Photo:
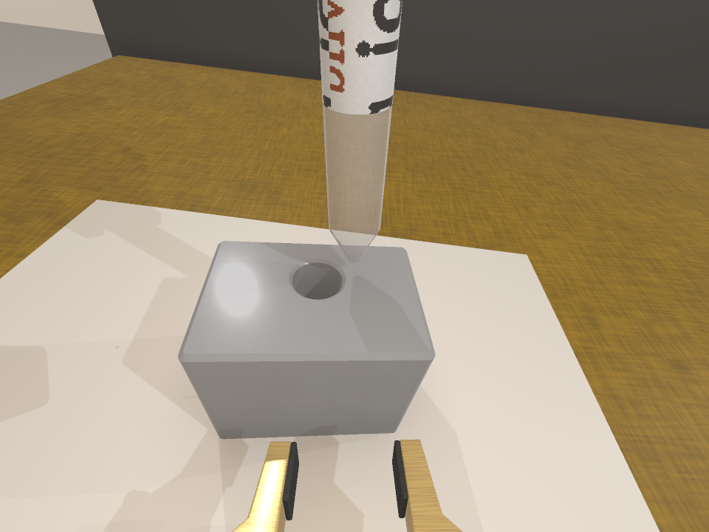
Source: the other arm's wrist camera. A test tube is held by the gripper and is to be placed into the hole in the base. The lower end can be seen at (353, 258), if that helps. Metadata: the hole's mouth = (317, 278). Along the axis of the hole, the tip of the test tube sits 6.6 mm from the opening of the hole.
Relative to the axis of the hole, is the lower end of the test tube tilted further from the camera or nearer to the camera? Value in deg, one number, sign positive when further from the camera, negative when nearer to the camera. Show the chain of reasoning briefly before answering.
If it were straight, the test tube would be seen about 48° from end-on
It's seen about 46° from end-on
Its top leans 48 - 46 = 2° nearer to the camera, so its lower end points further from the camera
So: 2
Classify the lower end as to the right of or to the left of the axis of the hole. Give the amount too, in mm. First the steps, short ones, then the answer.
Lower end at (353, 258), hole at (317, 278)
Gap along the axis ≈ 6.6 mm
Pushed straight in, it lands at (352, 269)
Its miss has a component of 33.6 px to the right
Scale that way ≈ 2.36 px/mm
Offset = 33.6 / 2.36 = 14.2 mm
So: right, 14.2 mm
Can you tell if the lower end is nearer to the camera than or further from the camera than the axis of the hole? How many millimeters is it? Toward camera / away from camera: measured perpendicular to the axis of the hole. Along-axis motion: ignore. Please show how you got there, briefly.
Lower end at (353, 258), hole at (317, 278)
Gap along the axis ≈ 6.6 mm
Pushed straight in, it lands at (352, 269)
Its miss has a component of 11.4 px further from the camera
Scale that way ≈ 1.67 px/mm
Offset = 11.4 / 1.67 = 6.8 mm
So: further, 6.8 mm
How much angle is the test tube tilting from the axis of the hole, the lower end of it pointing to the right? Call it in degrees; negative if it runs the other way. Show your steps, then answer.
Lower end at (353, 258)
50 mm back along its center line: (356, 142)
If it were straight, that would be at (370, 141)
The difference has a component of 13.5 px to the left
At about 3.21 px/mm, that's 13.5 / 3.21 = 4.2 mm
Its top leans asin(4.2 / 50) = 5° that way, so its lower end points to the right
So: 5
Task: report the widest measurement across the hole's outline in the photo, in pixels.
51 px
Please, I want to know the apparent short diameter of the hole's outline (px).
36 px
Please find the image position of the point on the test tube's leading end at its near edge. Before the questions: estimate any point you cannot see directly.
(353, 262)
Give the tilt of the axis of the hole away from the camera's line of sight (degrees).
44°
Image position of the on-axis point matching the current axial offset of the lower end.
(318, 266)
